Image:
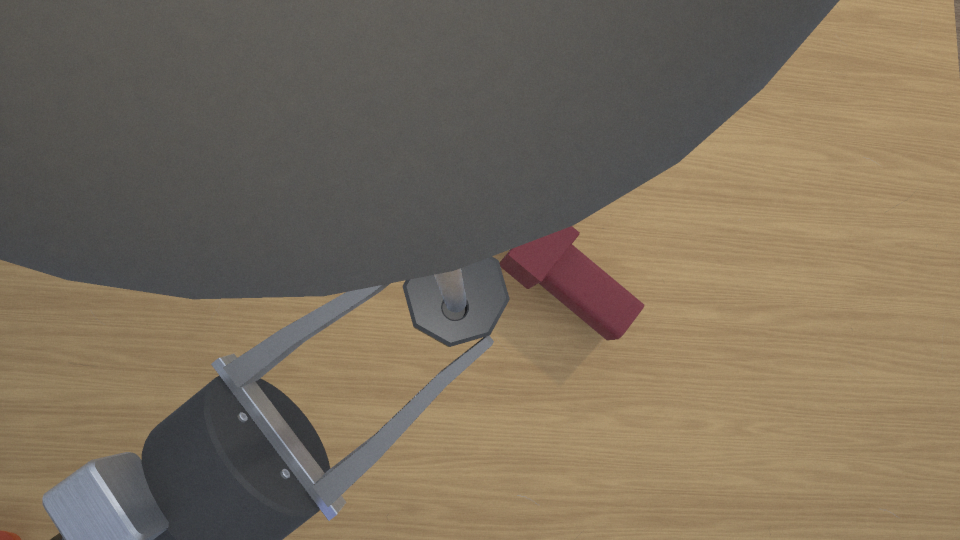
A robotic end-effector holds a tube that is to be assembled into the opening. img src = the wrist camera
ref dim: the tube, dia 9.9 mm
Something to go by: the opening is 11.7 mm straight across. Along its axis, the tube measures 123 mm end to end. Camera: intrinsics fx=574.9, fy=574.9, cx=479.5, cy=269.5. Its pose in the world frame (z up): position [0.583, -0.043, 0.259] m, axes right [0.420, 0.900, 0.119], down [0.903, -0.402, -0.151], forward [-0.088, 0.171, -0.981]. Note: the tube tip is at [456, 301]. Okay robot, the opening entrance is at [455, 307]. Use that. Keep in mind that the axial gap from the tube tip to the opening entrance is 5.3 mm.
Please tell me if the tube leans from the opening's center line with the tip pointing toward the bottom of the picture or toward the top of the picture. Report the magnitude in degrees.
6° down
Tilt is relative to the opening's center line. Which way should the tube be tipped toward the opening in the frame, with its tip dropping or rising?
rising
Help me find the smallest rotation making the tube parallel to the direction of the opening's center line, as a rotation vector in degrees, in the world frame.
[-3, 8, 0]
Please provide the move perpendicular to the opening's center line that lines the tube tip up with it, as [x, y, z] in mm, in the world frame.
[1.8, -1.0, 0.0]
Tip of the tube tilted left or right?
Right
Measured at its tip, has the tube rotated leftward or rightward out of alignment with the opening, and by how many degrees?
Rightward, 6°
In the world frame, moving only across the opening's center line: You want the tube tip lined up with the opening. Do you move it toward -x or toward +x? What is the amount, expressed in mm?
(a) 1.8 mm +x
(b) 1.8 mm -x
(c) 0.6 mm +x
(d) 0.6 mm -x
a
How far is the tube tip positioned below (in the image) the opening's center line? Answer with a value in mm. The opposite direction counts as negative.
-2.0
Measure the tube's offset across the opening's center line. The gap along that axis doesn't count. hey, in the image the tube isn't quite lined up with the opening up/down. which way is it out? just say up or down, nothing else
up
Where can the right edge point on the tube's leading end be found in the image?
[466, 301]
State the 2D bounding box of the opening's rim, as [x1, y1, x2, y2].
[442, 294, 467, 319]
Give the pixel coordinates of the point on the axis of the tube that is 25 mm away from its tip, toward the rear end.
[452, 291]
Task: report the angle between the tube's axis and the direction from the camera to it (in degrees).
11
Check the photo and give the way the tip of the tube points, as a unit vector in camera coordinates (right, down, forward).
[0.01, 0.23, 0.97]
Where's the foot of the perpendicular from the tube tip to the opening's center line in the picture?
[455, 306]
